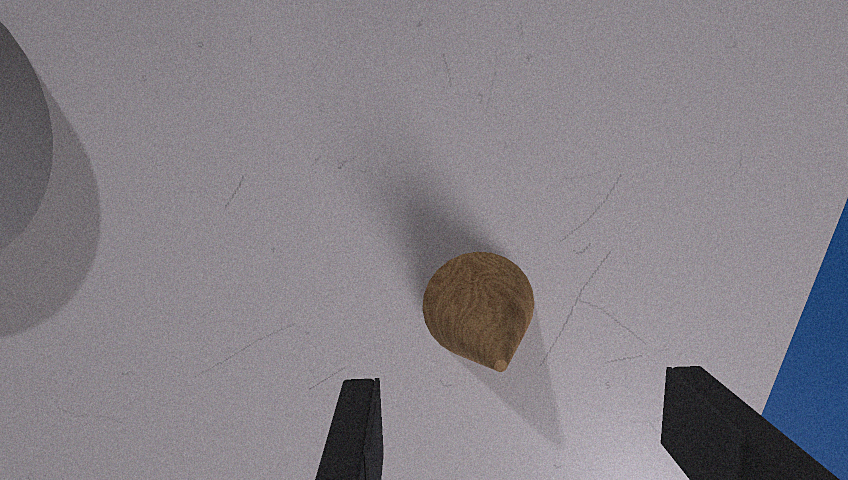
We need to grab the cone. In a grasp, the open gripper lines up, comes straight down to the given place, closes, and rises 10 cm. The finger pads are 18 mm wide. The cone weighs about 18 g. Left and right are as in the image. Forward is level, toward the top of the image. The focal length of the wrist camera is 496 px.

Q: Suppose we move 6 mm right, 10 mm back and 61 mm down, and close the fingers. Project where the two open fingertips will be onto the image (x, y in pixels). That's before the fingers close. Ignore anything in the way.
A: (412, 343) and (590, 336)

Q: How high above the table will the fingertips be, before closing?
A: 29 mm

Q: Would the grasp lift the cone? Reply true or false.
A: true

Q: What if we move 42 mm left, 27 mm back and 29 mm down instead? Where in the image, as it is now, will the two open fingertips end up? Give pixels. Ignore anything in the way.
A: (242, 444) and (457, 436)

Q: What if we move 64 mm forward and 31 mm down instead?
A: (385, 116) and (628, 108)

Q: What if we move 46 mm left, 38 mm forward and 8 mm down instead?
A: (163, 235) and (449, 225)
